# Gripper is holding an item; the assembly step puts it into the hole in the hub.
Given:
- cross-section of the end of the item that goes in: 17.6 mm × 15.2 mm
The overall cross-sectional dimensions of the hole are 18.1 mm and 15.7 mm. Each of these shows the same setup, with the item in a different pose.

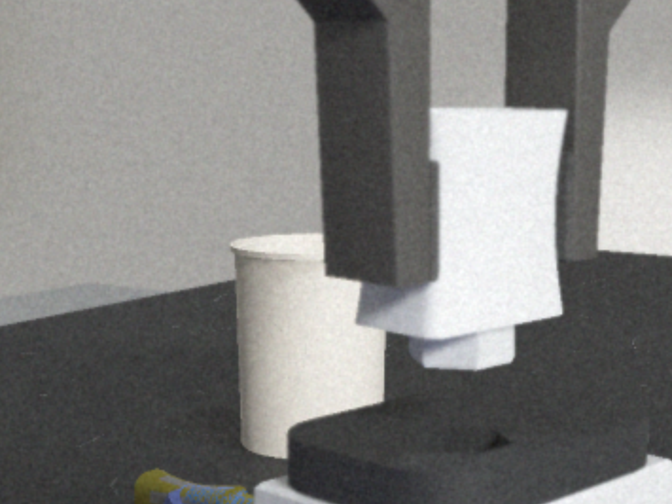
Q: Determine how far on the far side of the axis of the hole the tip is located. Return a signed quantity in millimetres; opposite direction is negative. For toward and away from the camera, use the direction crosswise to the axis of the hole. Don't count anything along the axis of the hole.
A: 0.0

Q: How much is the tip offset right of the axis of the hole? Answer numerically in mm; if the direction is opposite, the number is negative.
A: 0.0

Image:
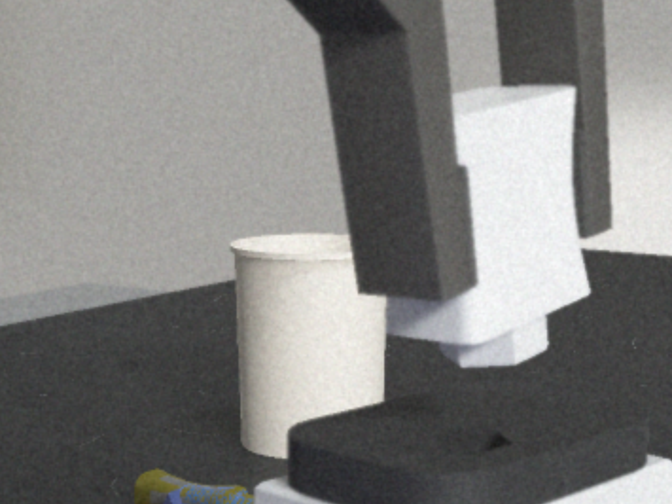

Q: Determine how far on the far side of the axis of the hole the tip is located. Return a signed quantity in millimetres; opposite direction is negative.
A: -3.8

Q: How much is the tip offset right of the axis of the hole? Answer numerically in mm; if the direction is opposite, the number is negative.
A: 5.4

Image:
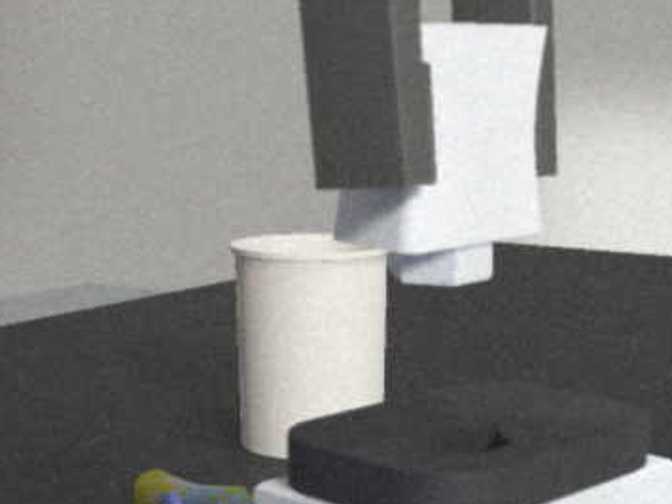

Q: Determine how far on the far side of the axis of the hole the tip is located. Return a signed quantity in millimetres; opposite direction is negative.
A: 3.1

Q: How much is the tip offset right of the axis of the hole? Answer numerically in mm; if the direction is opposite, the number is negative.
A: -3.6

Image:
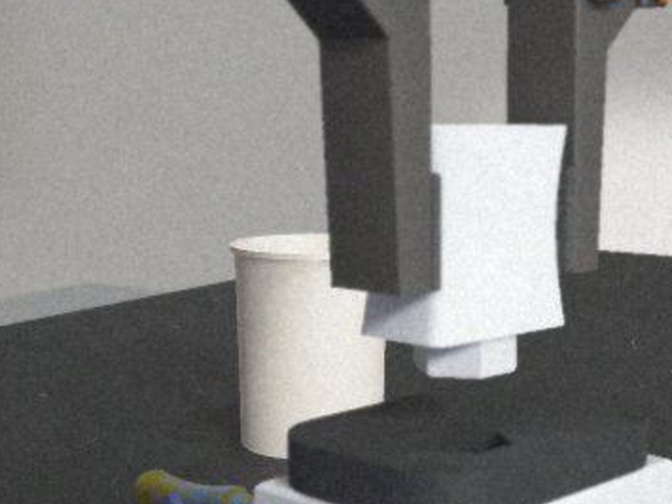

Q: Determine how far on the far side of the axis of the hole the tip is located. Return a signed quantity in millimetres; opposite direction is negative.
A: 5.0

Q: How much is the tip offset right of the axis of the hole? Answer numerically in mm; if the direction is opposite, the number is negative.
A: 0.7
